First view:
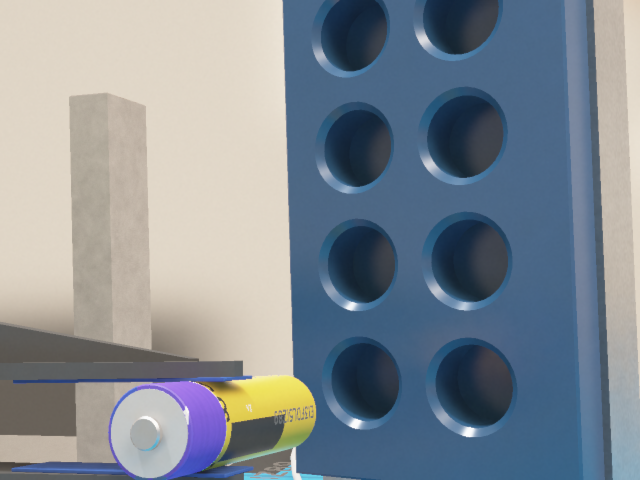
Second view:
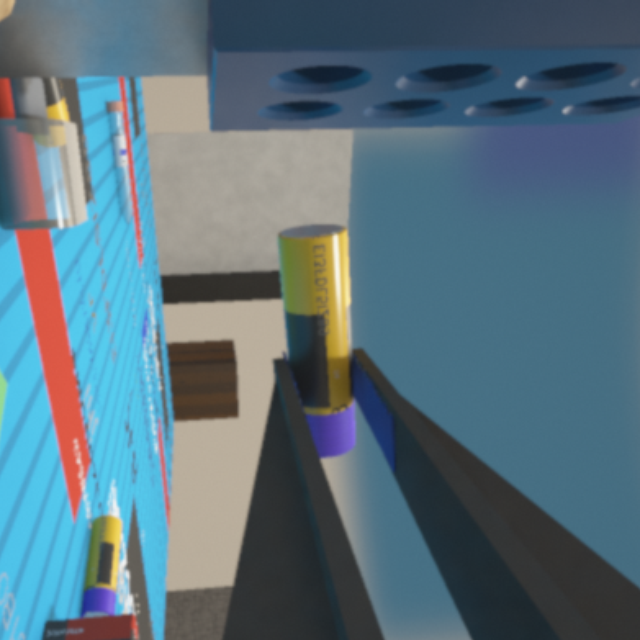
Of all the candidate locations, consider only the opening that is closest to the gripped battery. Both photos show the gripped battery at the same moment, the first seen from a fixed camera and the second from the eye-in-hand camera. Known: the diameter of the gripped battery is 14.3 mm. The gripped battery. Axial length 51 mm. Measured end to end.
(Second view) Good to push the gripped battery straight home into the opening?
Not yet. Swing the gripped battery's rear end 2 degrees left and 12 degrees closer to the camera, pivoting on its tip. Move the gripped battery 2.3 mm right and 1.7 mm farther from the camera. Then slide it straight in.
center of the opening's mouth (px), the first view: (360, 382)
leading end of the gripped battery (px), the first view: (282, 412)
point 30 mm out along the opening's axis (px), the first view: (282, 400)
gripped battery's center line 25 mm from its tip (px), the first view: (224, 421)
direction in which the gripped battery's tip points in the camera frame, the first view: [0.36, 0.10, 0.93]
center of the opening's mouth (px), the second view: (320, 80)
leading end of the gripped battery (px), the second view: (311, 230)
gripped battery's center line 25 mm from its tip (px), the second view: (319, 345)
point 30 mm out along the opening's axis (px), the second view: (322, 238)
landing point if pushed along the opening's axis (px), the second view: (308, 79)
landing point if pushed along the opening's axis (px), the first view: (356, 394)

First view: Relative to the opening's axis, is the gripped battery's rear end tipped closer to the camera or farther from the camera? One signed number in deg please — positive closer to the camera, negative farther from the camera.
12

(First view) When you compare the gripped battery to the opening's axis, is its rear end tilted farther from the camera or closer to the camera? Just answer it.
closer
